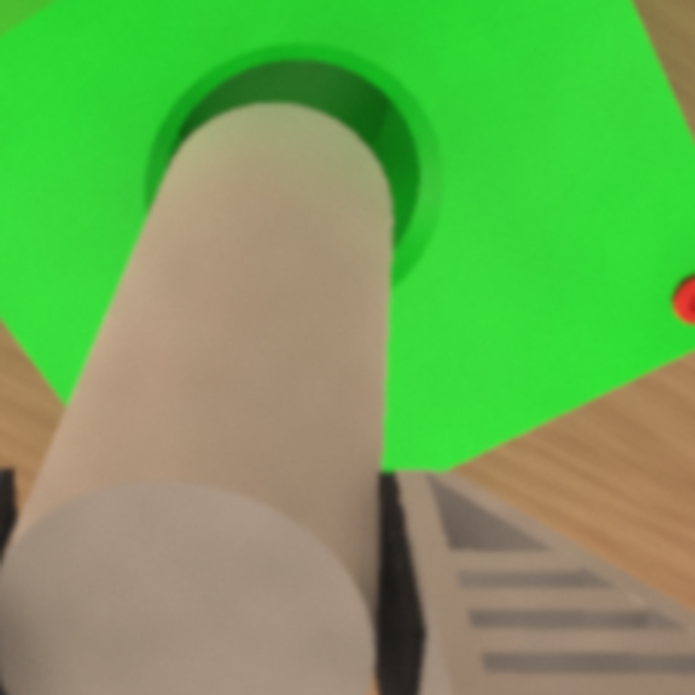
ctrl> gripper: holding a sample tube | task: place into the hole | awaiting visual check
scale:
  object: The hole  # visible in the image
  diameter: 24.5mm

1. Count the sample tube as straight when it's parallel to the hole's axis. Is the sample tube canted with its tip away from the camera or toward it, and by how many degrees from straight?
Tip away from the camera, 2°

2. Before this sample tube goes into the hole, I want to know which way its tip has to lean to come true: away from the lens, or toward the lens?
Toward the lens

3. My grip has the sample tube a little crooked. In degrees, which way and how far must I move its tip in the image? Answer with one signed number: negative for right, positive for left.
7°

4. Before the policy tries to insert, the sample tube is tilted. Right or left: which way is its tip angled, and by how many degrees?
Right, 7 degrees

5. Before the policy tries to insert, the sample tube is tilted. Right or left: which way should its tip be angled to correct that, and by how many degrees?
Left, 7 degrees

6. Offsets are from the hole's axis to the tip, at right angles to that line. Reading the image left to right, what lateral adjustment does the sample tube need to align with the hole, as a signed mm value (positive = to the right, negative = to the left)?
+2 mm

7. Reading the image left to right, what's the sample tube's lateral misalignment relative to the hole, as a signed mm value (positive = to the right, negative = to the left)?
-2 mm
